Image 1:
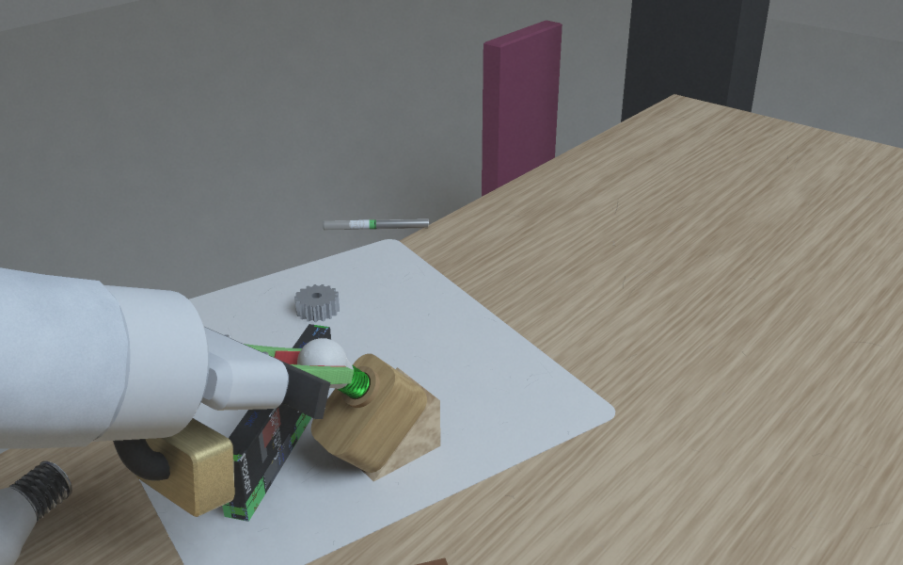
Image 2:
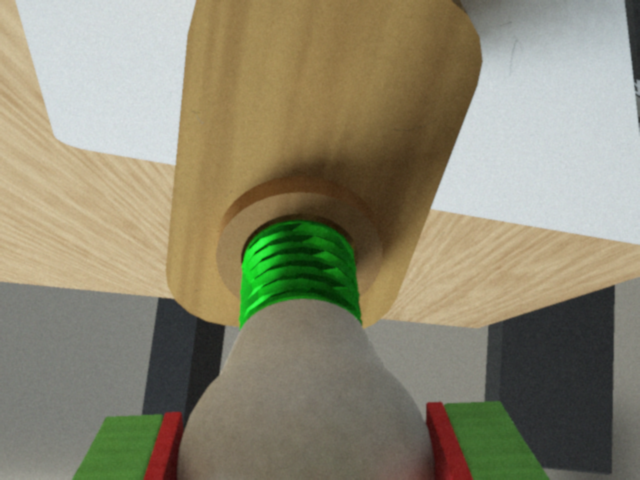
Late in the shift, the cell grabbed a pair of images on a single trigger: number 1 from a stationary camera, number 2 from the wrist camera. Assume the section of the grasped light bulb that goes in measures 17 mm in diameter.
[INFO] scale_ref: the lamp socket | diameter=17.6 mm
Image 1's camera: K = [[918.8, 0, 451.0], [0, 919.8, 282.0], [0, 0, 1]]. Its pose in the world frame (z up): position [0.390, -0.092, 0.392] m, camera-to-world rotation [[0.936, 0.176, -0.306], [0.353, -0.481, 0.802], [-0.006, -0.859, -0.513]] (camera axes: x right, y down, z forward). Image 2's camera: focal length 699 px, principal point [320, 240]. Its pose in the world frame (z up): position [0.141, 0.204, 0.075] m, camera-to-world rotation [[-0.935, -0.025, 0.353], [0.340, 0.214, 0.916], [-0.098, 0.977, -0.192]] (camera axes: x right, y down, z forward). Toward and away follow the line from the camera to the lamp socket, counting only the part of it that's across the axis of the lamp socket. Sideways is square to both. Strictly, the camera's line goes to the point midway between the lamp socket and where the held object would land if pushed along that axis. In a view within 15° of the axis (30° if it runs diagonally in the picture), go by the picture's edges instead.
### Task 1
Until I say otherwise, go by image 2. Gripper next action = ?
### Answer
It's lined up and straight, so push it straight in.
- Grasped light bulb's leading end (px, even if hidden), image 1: [358, 385]
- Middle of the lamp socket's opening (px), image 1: [358, 385]
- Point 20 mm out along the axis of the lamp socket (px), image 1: [338, 373]
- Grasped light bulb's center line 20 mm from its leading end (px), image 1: [338, 373]
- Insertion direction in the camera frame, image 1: [0.51, 0.45, 0.74]
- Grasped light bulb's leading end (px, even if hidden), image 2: [298, 260]
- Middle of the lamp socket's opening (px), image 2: [299, 260]
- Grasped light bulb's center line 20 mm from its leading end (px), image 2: [302, 363]
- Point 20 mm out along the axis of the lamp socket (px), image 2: [302, 362]
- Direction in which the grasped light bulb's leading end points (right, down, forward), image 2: [-0.05, -0.63, 0.77]
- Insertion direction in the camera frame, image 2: [-0.04, -0.63, 0.77]
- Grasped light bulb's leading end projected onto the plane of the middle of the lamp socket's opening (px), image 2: [298, 259]
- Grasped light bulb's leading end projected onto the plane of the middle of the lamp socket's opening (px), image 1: [358, 385]
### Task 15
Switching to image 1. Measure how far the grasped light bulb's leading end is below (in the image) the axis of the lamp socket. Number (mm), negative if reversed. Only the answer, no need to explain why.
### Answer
0.1
